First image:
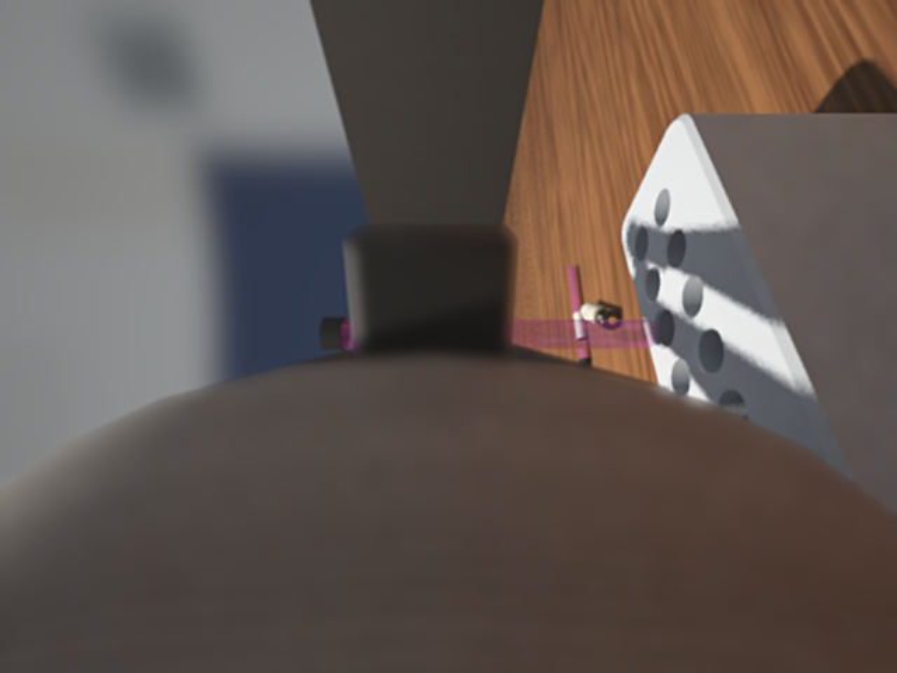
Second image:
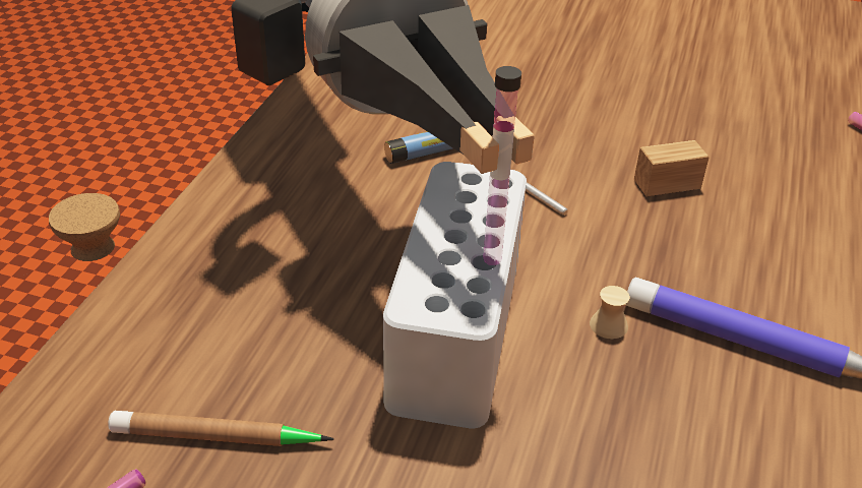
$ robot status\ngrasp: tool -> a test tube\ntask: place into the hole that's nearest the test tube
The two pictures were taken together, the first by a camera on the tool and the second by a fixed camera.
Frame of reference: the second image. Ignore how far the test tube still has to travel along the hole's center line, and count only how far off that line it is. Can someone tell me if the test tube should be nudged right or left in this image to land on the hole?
It should be nudged left.
